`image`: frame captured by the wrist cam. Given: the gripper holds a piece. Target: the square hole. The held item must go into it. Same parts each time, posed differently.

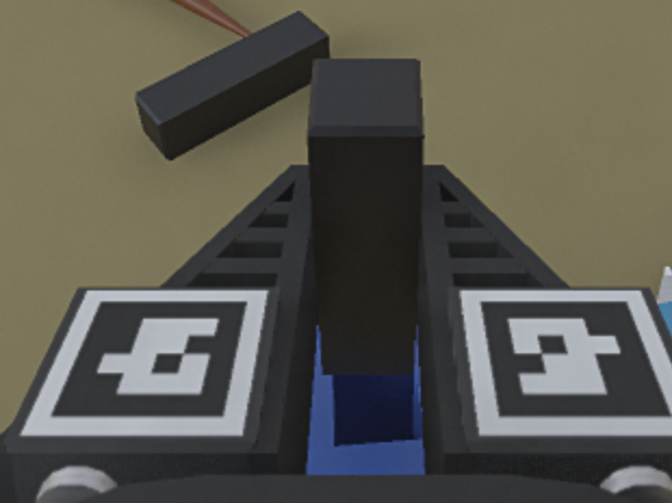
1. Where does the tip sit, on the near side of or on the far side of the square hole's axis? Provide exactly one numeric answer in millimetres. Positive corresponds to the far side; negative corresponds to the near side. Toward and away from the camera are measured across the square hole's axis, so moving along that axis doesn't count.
+2.7
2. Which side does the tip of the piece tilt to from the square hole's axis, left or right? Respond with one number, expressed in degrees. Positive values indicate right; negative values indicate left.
-1
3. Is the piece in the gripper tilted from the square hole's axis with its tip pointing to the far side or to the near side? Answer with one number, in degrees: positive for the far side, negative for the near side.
-3
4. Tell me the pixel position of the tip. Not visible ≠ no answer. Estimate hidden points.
[368, 337]
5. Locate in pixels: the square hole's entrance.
[376, 398]

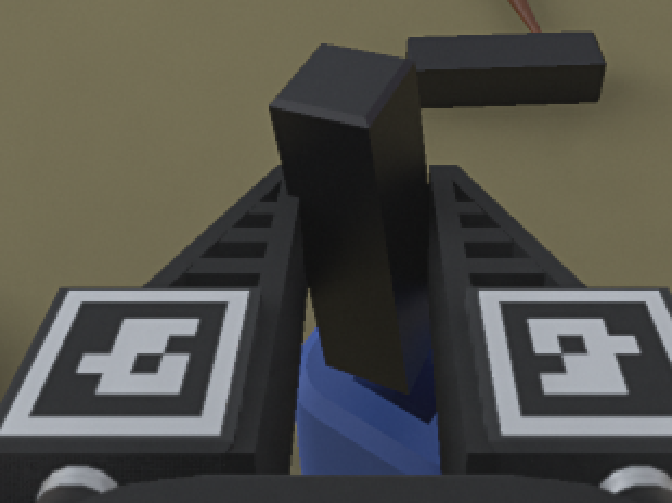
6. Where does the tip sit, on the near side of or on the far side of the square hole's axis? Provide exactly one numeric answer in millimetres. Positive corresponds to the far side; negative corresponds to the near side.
-2.0
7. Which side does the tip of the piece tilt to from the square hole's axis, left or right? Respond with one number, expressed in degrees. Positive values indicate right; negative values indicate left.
+7
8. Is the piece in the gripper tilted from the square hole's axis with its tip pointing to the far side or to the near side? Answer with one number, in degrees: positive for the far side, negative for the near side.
-4
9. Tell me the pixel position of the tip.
[386, 346]
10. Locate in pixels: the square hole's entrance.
[412, 366]

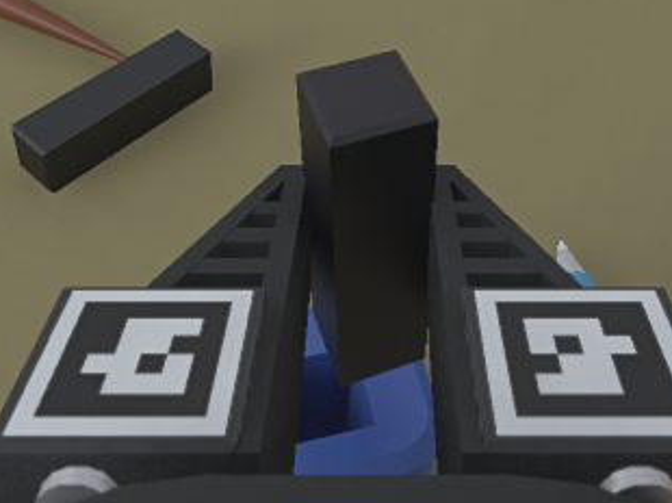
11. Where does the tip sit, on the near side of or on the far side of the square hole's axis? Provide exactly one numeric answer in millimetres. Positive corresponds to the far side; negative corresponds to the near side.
+1.8
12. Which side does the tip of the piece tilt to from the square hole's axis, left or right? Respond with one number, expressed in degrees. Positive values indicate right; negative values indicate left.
+4
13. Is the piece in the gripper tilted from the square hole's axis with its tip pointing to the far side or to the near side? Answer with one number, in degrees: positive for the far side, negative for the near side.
0
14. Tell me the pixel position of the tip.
[367, 337]
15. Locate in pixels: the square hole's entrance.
[323, 393]

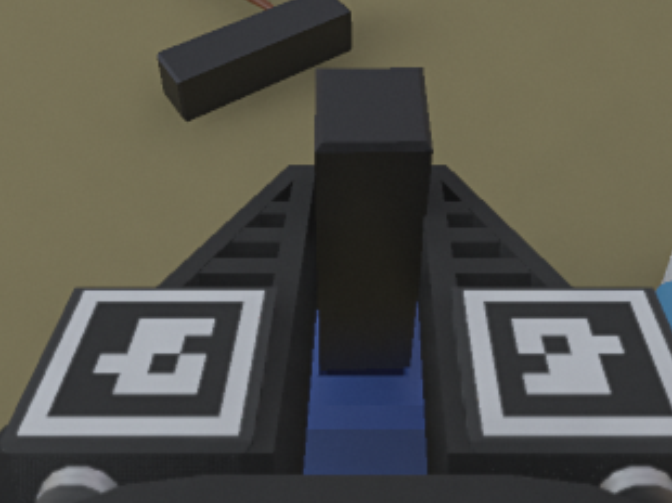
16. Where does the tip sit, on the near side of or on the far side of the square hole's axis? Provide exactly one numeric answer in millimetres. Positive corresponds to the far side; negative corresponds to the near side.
-1.4
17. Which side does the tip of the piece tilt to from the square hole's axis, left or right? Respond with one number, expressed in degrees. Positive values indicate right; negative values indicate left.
-2
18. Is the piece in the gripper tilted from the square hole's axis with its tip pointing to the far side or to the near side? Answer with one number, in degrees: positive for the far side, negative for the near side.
+4
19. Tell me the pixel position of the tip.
[363, 329]
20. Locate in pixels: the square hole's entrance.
[363, 335]

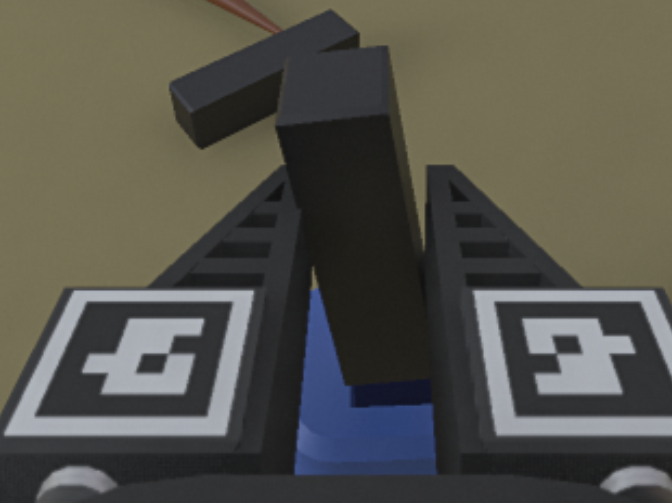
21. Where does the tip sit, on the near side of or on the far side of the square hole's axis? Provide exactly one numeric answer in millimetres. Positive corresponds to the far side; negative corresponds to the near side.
-2.7
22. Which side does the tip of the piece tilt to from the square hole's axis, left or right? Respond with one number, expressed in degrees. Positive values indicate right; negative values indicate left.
+7
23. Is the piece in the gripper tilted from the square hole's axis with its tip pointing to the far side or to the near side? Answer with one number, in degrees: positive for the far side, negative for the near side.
-5
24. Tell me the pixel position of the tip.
[391, 345]
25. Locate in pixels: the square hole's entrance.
[393, 364]

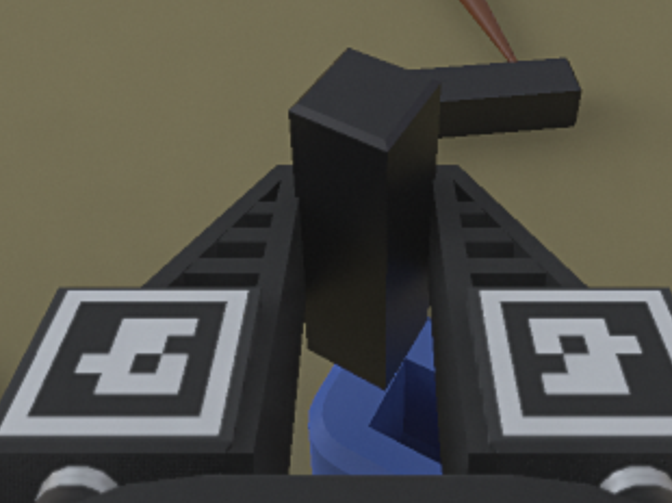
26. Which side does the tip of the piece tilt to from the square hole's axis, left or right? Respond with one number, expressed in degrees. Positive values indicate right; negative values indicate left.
0
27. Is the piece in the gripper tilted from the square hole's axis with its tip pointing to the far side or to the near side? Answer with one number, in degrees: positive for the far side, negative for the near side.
0
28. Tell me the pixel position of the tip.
[368, 337]
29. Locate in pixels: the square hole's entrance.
[424, 409]

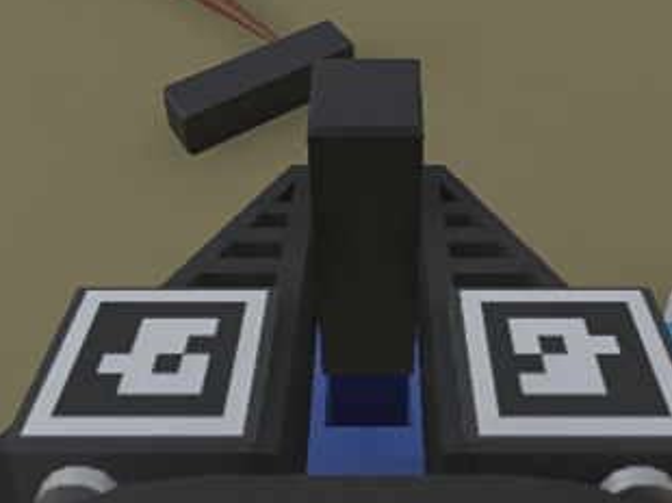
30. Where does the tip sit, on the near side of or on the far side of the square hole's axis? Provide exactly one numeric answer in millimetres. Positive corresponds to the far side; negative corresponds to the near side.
0.0
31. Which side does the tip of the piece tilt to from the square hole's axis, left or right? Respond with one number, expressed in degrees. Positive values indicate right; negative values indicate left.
0
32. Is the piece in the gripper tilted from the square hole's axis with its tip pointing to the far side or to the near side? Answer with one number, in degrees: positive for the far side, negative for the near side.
0
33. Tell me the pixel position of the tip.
[368, 337]
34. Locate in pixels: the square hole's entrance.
[368, 384]
